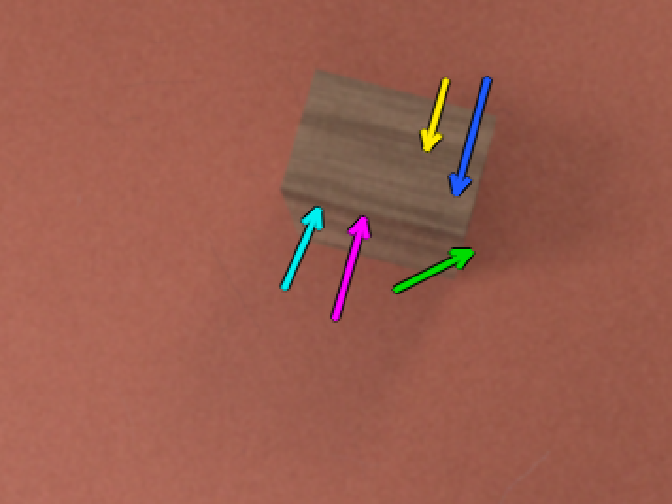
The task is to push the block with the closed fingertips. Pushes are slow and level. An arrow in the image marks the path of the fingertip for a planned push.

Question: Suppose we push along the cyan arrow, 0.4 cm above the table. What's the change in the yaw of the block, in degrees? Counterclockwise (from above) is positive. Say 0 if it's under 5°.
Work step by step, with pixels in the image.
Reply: The push goes from [284, 287] to [318, 210].
In the image, it goes mostly up.
The center of mass is at [390, 183]. Projected to the push's height, it's at [391, 204].
The push's line passes left of the center of mass.
Pushing up, left of the center of mass, turns it clockwise.
Answer: -21
